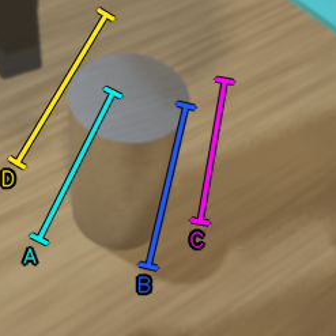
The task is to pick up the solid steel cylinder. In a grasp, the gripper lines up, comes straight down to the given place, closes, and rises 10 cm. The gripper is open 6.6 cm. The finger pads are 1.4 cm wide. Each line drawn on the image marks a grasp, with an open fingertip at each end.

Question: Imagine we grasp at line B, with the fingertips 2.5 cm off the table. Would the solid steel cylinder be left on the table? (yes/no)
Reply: no
